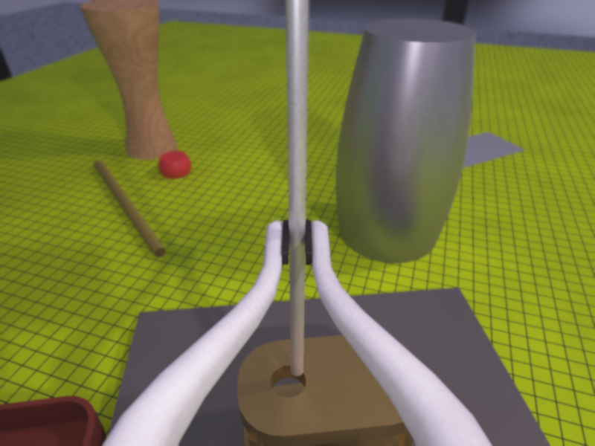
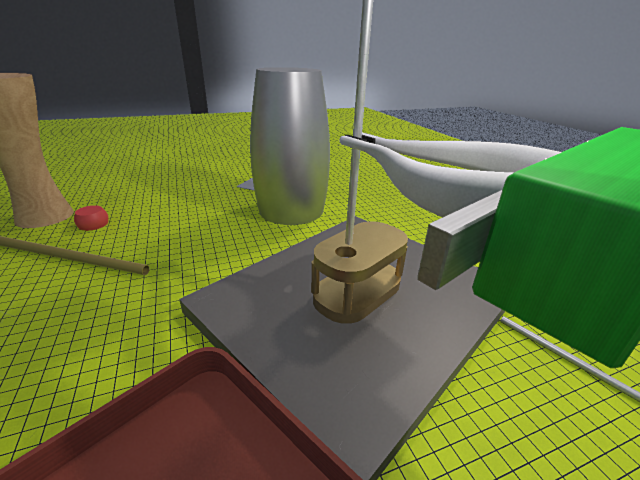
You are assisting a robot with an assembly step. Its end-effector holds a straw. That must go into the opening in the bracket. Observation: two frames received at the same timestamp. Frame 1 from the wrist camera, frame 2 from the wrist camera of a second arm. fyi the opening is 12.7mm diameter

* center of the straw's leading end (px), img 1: (297, 370)
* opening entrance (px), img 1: (288, 381)
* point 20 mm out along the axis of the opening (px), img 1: (287, 345)
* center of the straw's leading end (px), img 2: (348, 242)
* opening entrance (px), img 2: (345, 251)
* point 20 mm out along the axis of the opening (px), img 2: (348, 221)
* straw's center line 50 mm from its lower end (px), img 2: (355, 158)
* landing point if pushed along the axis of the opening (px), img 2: (348, 249)
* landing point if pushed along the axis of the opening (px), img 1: (297, 377)
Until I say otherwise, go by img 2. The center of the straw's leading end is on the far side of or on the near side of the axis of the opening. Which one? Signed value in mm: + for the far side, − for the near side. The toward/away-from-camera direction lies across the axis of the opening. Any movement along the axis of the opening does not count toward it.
3.1
